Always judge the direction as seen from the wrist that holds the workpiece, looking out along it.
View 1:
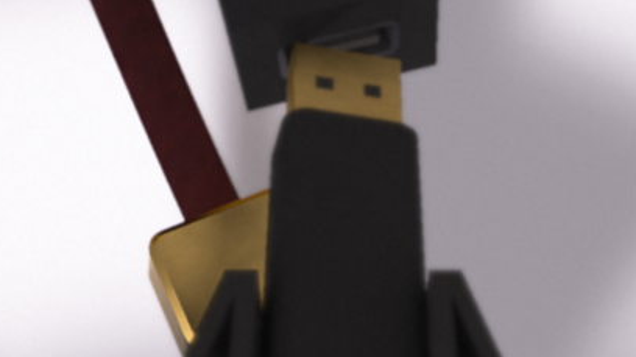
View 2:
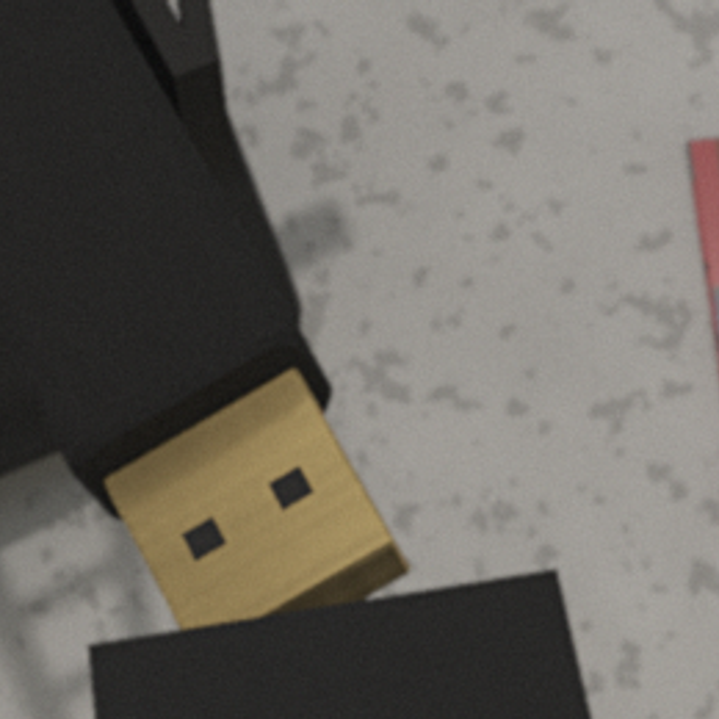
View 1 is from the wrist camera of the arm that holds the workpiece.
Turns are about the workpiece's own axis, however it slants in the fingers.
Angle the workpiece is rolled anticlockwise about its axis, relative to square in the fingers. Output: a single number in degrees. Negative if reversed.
-13
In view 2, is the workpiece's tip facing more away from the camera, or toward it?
toward
